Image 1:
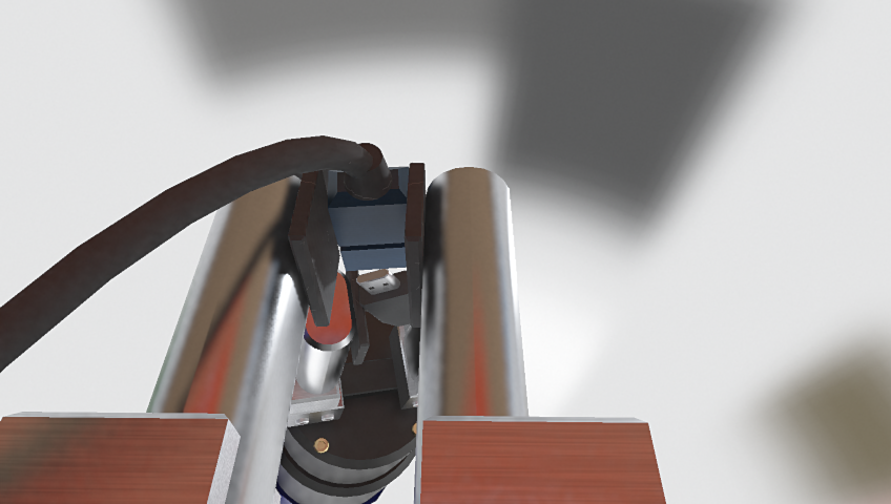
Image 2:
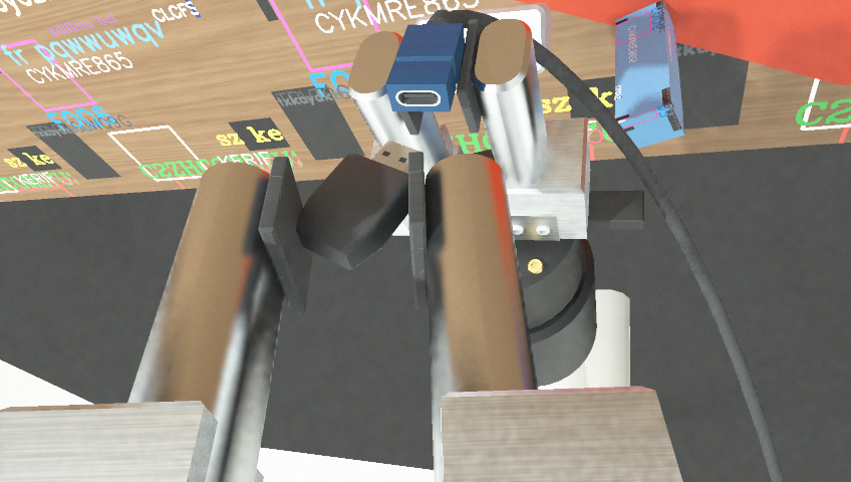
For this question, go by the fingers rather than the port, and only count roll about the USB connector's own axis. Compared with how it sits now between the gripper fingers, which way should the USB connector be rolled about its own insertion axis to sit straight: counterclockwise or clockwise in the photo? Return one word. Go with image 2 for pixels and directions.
clockwise

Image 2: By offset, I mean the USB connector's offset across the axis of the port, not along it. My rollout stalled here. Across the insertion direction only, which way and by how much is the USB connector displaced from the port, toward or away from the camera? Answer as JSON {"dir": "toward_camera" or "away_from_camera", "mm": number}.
{"dir": "toward_camera", "mm": 7}

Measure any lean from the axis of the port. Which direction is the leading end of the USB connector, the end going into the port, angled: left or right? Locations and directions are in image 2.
right

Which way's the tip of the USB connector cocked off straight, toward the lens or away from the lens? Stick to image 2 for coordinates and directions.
Toward

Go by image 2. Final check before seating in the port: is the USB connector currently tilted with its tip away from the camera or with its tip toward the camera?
It is tilted with its tip 10° toward the camera.

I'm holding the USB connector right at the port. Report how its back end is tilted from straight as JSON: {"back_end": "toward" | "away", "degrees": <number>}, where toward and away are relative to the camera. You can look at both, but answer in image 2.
{"back_end": "away", "degrees": 10}

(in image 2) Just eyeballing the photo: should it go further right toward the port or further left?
It should go further left.

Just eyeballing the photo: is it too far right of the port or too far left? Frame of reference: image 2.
It's too far right.

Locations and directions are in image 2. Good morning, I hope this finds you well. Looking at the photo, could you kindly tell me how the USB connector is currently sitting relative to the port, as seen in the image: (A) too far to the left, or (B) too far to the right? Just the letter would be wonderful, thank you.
B
